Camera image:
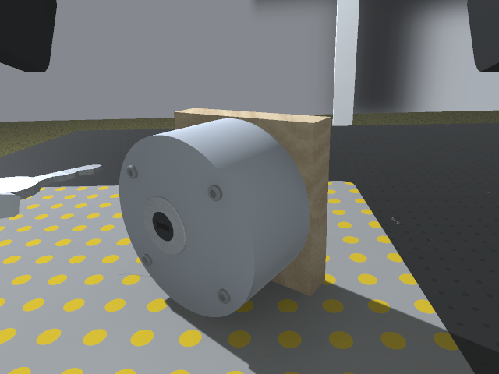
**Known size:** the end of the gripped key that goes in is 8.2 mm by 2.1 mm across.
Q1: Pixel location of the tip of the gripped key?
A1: (100, 167)
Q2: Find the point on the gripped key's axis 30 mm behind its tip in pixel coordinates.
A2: (22, 185)
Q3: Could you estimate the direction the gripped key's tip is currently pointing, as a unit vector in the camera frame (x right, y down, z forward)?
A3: [0.61, -0.26, 0.75]
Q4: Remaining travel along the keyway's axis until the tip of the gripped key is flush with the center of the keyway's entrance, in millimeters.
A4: 14.1 mm
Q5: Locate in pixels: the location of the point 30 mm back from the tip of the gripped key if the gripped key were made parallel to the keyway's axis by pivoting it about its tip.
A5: (23, 189)
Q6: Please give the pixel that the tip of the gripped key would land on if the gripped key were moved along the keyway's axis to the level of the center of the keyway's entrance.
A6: (129, 159)
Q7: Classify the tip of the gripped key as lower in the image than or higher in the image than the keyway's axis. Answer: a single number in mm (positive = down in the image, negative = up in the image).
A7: -33.4
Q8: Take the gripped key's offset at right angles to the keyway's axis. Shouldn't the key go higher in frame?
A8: No
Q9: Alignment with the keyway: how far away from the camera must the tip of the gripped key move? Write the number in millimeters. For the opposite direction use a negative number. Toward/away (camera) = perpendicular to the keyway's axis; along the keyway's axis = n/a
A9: -4.4
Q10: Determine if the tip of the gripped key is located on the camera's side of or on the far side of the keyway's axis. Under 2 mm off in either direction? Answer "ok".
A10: Far side
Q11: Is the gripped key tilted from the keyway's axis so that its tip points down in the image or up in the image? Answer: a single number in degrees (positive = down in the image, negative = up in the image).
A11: 3
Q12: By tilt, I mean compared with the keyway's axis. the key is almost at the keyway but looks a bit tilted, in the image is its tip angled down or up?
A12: its tip is angled down.
